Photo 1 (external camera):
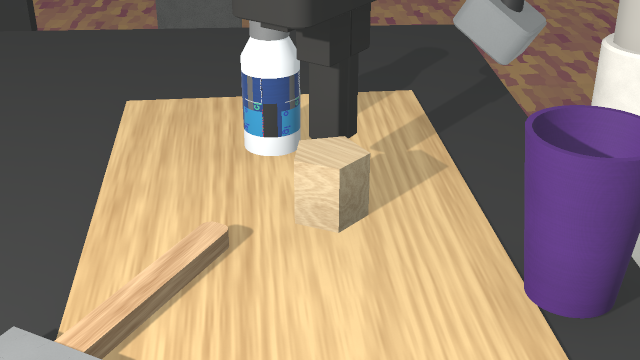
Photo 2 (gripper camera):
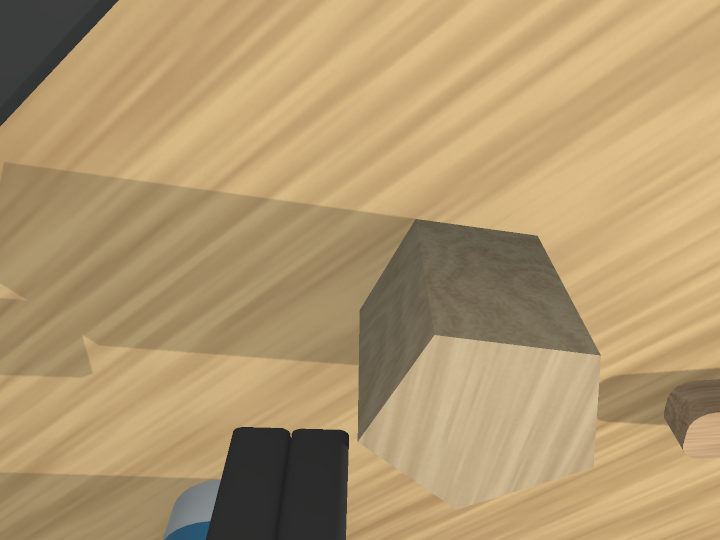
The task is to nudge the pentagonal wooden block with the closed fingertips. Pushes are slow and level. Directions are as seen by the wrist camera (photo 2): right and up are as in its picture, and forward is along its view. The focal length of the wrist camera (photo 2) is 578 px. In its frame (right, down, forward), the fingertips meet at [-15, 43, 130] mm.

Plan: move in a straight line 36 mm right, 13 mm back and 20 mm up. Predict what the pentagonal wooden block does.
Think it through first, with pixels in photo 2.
The push goes from [293, 460] to [462, 381].
In photo 2, it goes mostly right.
The center of mass is at [470, 353]. Projected to the push's height, it's at [478, 390].
The push's line passes above the center of mass.
Pushing right, above the center of mass, turns it clockwise.
Answer: It slides, and turns clockwise by about 35° (seen from above).
